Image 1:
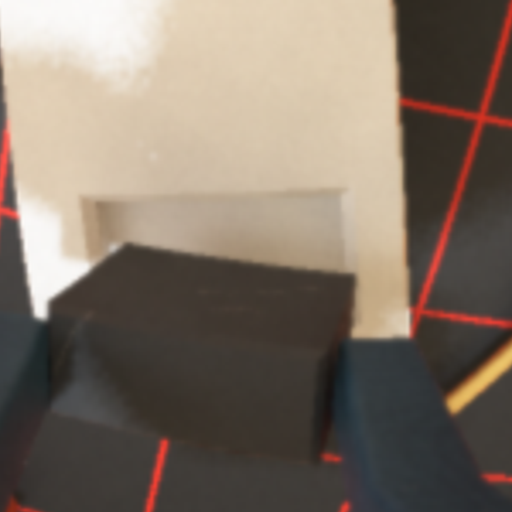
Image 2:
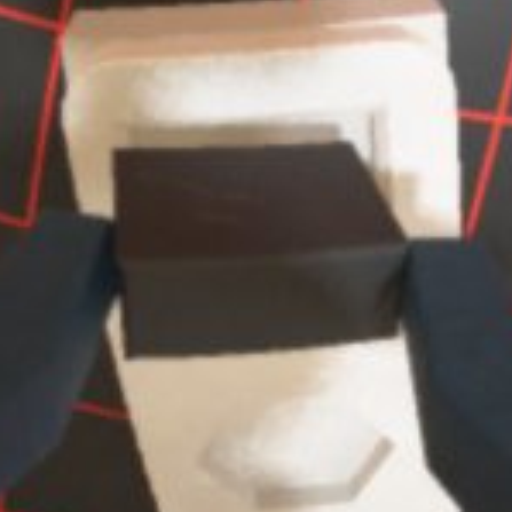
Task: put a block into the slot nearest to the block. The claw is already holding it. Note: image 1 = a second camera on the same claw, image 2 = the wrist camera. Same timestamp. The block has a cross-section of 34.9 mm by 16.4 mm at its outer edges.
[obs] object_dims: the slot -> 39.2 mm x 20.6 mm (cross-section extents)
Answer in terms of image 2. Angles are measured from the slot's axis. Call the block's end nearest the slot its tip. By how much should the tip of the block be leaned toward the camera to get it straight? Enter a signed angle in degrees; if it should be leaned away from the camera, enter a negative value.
-3°
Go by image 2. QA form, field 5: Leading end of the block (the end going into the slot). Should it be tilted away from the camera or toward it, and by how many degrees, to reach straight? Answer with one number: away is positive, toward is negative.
3°
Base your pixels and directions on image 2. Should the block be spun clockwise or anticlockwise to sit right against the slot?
anticlockwise
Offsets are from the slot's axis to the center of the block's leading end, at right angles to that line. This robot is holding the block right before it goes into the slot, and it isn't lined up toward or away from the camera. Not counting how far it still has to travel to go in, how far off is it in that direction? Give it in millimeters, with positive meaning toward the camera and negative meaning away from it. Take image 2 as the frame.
+3.5 mm
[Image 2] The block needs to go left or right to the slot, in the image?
Right
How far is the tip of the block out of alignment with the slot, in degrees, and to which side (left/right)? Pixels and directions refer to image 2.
9 degrees, left
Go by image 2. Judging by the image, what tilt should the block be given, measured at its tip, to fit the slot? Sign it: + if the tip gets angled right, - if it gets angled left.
9°
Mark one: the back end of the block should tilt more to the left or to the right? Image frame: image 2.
left
